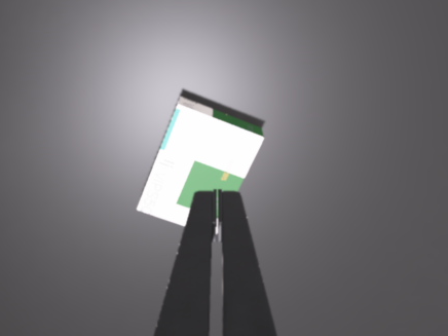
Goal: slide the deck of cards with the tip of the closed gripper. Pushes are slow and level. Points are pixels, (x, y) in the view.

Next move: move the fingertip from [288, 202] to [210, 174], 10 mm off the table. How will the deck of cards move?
It slides along with almost no turn.
